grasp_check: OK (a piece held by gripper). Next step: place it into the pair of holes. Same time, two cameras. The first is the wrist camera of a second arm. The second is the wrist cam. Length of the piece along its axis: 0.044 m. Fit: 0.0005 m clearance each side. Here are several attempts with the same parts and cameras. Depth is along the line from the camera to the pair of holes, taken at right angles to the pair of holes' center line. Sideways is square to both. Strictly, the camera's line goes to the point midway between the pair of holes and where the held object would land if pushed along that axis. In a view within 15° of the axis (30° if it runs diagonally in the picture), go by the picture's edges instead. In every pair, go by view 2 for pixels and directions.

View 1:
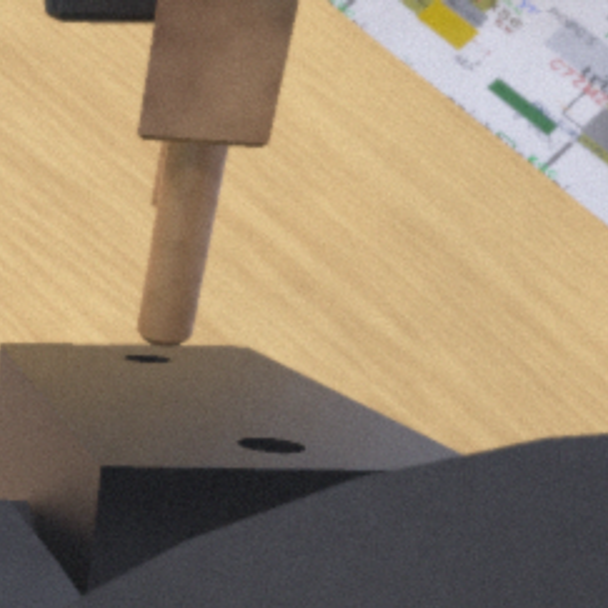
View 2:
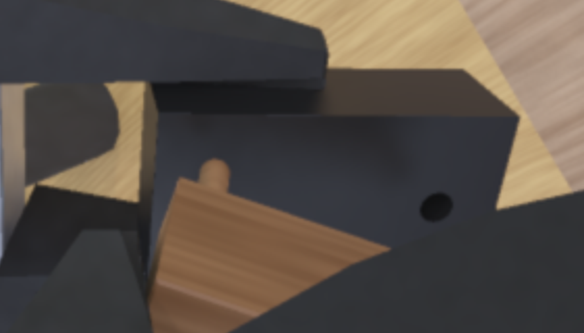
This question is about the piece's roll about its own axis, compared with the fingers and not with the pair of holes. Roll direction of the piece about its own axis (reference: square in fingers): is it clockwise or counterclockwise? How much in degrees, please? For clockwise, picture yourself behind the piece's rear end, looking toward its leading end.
15 degrees clockwise
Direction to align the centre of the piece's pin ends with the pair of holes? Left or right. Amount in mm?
2.6 mm left
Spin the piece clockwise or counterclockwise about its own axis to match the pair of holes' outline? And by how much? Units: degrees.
15 degrees counterclockwise
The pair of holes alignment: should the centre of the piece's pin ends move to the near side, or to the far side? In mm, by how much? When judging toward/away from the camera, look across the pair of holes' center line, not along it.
3.8 mm to the far side
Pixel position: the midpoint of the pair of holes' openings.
x=316, y=206

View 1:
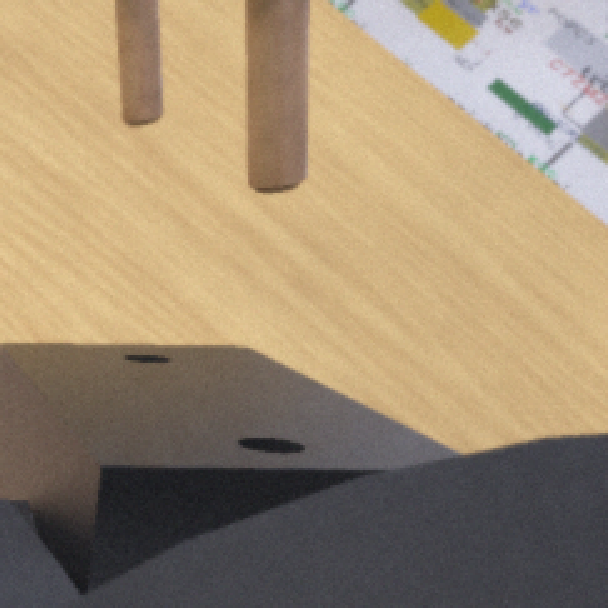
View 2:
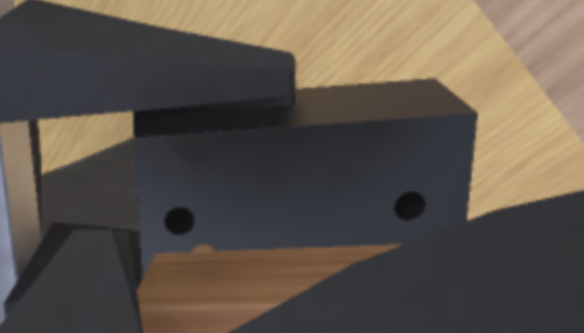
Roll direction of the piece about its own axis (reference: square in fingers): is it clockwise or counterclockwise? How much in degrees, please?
5 degrees counterclockwise
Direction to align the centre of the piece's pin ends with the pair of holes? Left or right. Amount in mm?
3.2 mm left
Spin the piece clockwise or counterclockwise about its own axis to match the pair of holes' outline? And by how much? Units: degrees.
1 degree clockwise
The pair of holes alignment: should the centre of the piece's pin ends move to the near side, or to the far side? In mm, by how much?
1.0 mm to the far side
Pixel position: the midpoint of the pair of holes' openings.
x=293, y=213
